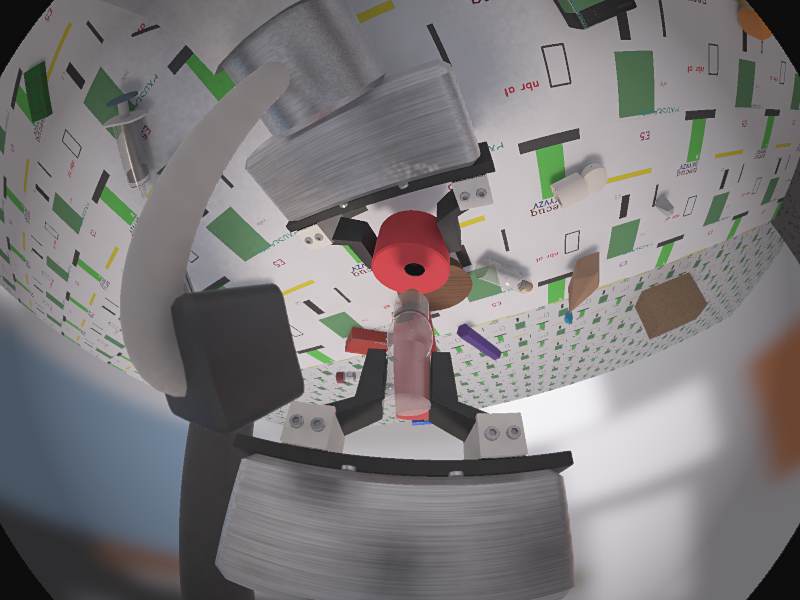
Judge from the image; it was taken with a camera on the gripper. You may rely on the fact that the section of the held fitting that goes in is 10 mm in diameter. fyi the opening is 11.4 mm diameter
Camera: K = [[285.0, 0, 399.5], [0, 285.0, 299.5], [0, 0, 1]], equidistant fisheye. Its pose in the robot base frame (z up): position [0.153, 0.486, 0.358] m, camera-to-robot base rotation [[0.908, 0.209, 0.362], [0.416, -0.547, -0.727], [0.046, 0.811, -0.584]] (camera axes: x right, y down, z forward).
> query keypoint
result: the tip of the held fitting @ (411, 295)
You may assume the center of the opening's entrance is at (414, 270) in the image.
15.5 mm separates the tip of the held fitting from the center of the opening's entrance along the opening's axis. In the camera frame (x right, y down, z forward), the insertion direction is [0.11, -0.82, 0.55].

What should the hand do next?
Tilt the held fitting's back end 2.4° to the left and 15.3° further from the camera, pivoting on its leading end. Shift the held fitting 3.5 mm nearer to the camera. Then push it straight in.

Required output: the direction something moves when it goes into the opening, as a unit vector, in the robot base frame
[0.13, 0.10, -0.99]

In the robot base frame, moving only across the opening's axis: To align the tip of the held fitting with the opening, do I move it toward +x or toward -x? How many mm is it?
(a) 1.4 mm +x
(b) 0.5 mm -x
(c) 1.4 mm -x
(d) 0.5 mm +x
c

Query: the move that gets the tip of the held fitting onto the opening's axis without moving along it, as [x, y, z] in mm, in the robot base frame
[-1.4, 3.2, 0.1]

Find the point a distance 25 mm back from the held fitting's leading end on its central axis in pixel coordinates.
(410, 327)

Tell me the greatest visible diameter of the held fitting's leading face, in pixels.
17

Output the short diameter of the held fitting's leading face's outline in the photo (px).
13

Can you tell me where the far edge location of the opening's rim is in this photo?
(413, 276)

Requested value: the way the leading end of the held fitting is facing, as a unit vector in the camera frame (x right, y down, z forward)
[0.06, -0.65, 0.75]
